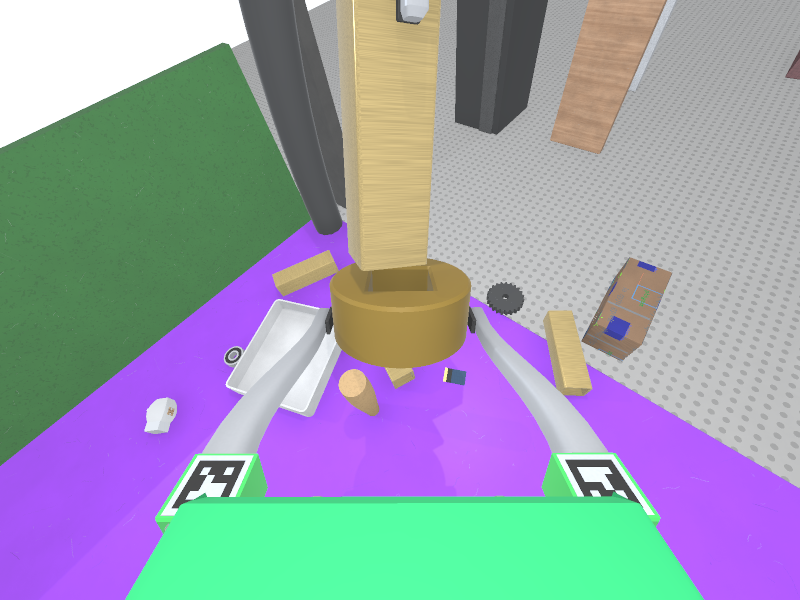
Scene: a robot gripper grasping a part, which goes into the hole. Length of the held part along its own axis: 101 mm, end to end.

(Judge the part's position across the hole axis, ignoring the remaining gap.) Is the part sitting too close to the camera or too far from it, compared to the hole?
Too close

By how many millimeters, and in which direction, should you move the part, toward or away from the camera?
4.8 mm away from the camera

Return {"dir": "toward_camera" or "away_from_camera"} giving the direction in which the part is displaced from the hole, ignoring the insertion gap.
{"dir": "toward_camera"}

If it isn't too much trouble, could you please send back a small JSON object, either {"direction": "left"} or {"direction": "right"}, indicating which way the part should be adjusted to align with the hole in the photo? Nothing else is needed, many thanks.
{"direction": "right"}

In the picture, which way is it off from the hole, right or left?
left
